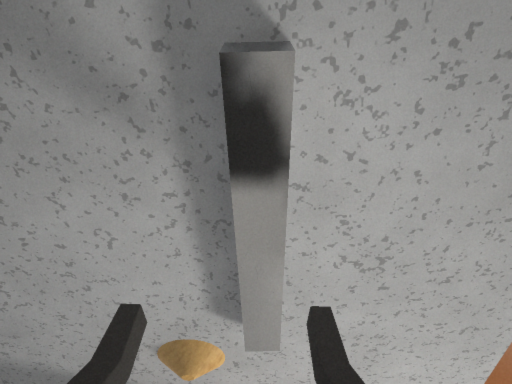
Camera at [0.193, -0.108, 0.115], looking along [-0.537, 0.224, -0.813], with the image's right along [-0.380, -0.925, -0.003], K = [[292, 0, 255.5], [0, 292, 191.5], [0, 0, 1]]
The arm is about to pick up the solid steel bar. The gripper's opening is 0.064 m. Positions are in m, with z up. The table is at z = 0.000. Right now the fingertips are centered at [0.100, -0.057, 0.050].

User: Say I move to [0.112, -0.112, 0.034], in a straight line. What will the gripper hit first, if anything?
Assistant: Nothing

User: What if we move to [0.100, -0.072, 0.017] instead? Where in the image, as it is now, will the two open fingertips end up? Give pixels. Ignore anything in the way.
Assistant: [192, 240] and [328, 242]
